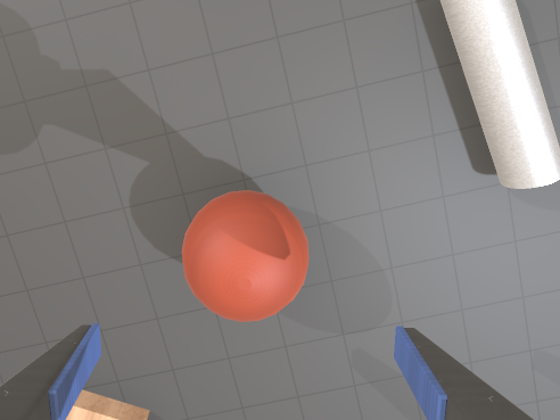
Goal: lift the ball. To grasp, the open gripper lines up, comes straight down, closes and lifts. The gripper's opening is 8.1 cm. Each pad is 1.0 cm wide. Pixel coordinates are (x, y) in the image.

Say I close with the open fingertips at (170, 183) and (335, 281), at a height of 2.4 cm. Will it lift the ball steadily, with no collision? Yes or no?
Yes
